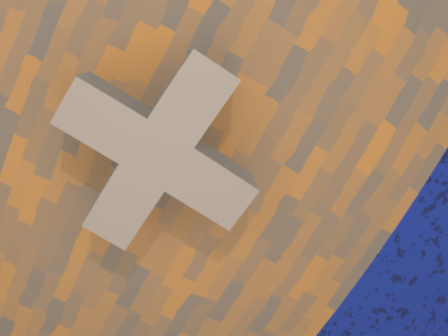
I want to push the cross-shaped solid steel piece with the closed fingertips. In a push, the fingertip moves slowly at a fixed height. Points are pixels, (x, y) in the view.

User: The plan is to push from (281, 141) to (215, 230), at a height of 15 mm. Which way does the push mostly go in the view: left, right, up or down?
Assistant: down

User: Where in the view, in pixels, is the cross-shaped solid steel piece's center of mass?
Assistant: (157, 148)

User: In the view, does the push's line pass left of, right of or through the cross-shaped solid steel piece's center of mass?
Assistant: Right of it

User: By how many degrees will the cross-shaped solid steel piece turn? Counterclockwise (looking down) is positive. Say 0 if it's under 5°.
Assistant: -39
